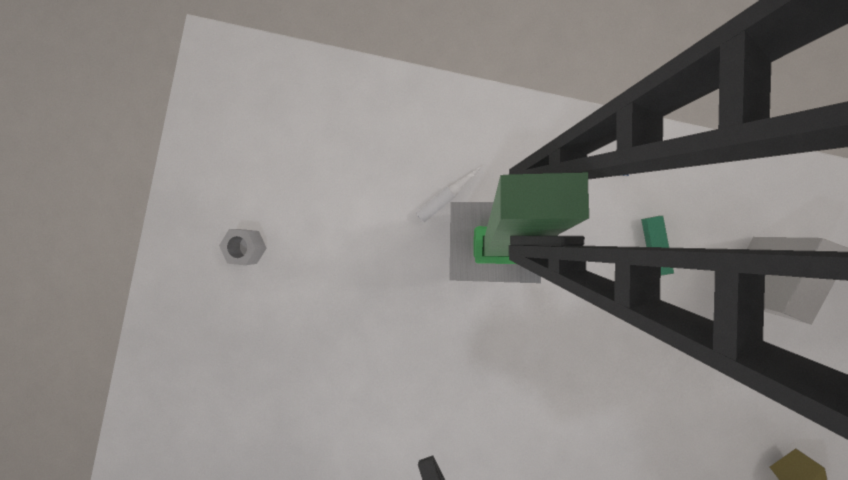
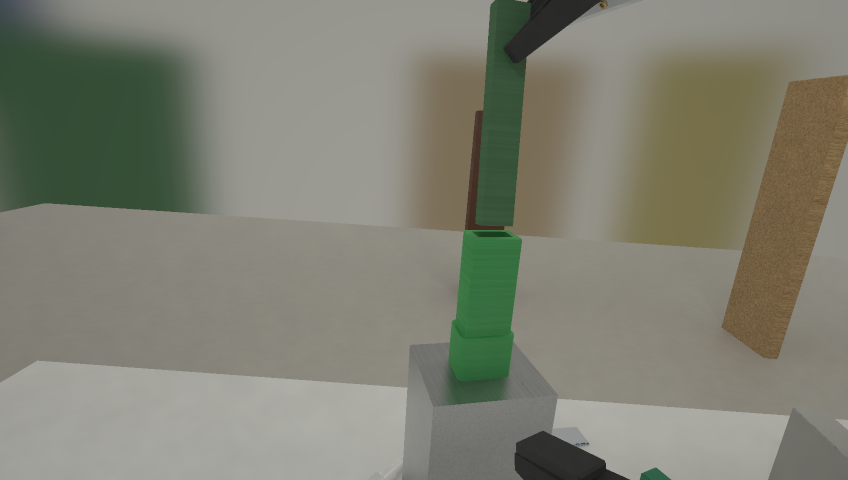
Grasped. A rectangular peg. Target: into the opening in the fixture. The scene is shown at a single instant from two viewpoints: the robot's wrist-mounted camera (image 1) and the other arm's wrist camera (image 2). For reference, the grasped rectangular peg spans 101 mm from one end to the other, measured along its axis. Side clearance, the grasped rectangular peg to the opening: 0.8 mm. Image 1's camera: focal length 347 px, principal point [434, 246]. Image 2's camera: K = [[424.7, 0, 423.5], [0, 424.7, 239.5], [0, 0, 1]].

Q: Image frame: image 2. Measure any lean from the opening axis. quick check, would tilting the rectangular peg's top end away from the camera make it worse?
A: yes
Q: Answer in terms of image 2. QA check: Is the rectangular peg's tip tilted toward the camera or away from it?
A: The tip is tilted 8° toward the camera.
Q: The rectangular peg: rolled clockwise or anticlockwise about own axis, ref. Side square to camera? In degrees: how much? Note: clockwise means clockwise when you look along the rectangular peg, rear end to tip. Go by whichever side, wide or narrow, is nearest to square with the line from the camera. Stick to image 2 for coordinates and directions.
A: anticlockwise, 24 degrees
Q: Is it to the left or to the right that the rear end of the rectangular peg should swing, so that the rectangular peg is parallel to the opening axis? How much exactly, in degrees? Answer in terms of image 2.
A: right, 2 degrees
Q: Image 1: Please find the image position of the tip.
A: [501, 247]
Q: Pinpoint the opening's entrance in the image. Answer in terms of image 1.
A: [500, 246]
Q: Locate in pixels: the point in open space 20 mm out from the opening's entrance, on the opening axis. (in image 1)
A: [502, 248]
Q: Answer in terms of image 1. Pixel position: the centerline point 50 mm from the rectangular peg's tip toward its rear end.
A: [513, 232]
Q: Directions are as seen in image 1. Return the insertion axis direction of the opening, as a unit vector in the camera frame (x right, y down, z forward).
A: [0.14, -0.04, 0.99]
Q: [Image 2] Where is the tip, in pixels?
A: [493, 225]
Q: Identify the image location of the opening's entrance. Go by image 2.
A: [492, 234]
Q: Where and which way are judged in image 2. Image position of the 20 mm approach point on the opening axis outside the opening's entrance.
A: [496, 193]
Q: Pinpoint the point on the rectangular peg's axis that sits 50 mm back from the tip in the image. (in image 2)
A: [501, 118]
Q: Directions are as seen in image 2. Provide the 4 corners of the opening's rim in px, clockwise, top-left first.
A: [471, 231], [505, 231], [513, 237], [478, 237]
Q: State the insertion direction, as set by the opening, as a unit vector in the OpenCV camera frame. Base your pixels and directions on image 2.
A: [-0.06, 0.96, 0.27]
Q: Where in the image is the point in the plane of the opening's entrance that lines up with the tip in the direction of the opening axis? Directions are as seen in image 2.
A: [492, 234]
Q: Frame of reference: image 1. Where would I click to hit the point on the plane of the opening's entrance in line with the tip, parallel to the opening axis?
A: [500, 246]
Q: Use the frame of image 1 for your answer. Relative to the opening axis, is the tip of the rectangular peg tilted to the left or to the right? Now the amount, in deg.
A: left, 1 degree
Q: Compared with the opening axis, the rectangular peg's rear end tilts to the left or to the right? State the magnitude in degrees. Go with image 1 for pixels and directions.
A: right, 1 degree
